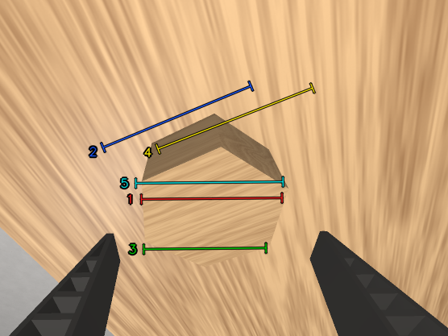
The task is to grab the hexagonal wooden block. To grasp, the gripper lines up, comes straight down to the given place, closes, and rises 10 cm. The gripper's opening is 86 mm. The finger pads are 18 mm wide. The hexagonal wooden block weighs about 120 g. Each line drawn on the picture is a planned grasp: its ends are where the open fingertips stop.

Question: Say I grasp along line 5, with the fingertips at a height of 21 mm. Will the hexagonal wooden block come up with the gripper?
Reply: Yes
